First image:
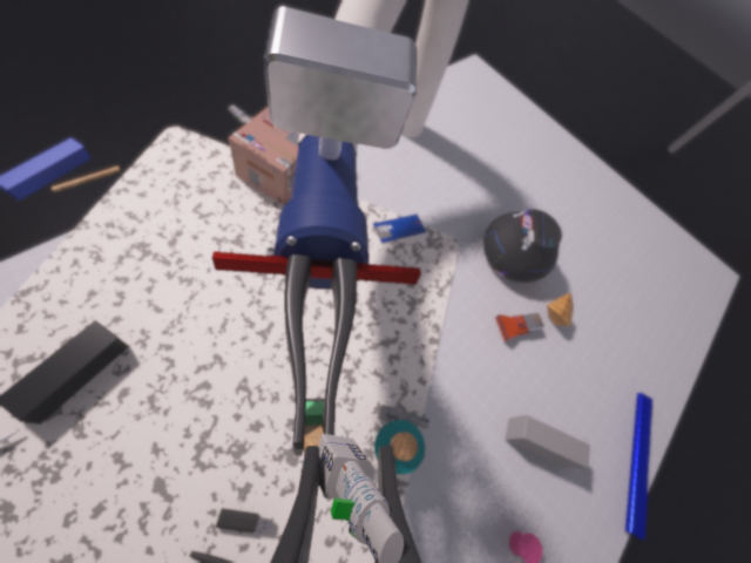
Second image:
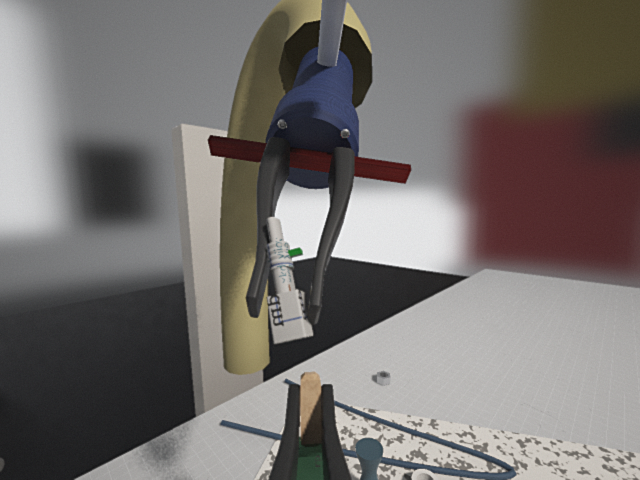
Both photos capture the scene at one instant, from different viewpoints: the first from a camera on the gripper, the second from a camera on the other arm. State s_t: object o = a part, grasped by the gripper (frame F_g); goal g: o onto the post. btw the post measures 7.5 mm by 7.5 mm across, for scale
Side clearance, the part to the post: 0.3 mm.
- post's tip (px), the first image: (314, 450)
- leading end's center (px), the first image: (333, 453)
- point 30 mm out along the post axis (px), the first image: (318, 484)
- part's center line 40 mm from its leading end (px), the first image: (375, 526)
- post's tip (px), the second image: (310, 373)
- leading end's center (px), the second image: (294, 339)
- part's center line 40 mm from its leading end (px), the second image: (277, 241)
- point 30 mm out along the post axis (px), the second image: (309, 293)
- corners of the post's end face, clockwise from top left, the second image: (304, 372), (315, 371), (315, 374), (304, 374)
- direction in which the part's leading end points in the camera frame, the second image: [0.21, 0.94, -0.29]
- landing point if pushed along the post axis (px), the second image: (294, 375)
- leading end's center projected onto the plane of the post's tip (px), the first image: (330, 442)
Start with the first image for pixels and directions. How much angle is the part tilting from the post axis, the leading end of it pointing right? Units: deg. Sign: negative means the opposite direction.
-8
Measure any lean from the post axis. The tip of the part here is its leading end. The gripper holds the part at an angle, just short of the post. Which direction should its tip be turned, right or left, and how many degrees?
Right, 8 degrees
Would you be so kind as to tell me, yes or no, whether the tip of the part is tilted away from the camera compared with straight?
No
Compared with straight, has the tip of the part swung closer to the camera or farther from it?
closer
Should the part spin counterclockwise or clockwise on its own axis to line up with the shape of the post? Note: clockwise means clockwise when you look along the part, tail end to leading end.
counterclockwise
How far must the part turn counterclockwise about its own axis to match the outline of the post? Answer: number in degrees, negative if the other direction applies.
+15
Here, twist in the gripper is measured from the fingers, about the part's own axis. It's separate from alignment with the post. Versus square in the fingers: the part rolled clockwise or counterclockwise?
clockwise
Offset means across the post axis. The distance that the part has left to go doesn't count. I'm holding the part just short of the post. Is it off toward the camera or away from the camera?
It's off toward the camera.
